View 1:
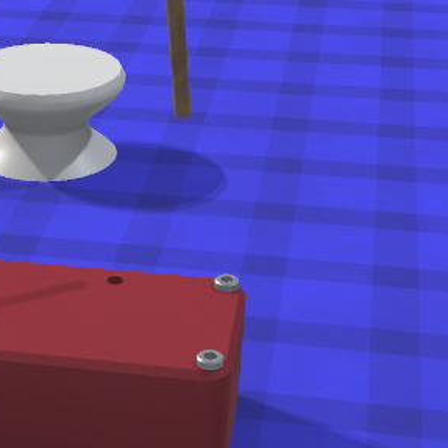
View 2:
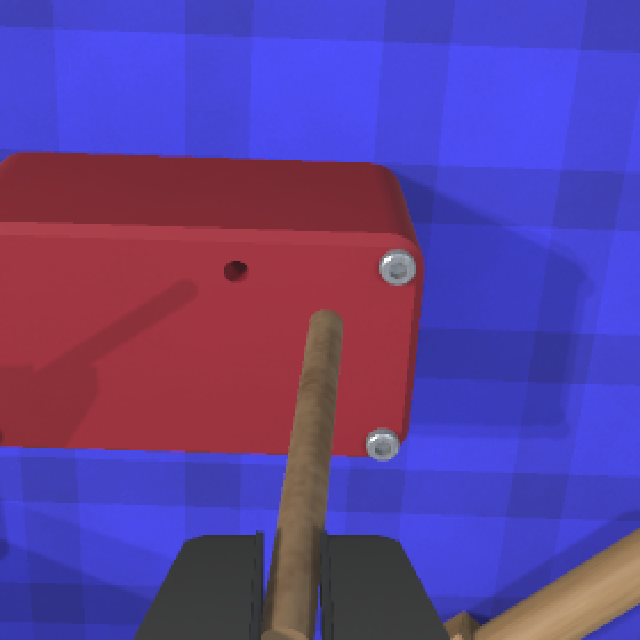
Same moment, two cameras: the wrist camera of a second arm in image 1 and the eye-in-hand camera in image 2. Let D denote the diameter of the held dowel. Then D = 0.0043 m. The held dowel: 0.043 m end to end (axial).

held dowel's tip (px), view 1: (182,114)
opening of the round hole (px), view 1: (115,280)
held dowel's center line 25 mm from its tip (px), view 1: (175,16)
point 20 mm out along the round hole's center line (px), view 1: (116,211)
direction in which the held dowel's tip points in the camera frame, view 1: [0.13, 0.82, 0.56]
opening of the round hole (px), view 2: (236,271)
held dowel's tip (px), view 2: (326,324)
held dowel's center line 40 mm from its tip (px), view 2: (290,610)
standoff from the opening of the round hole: 41 mm
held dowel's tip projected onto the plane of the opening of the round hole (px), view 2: (316,191)
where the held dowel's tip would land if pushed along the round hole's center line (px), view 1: (175,256)

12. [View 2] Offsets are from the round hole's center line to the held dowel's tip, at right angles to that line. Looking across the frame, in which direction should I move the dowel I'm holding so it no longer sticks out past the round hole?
To the left.

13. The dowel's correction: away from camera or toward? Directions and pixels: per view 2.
Away from the camera.

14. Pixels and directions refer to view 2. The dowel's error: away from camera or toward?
Toward the camera.

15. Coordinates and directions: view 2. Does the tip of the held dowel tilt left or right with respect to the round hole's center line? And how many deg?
right, 7°

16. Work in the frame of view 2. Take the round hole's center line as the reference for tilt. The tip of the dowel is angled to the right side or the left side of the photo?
It is angled to the right side.
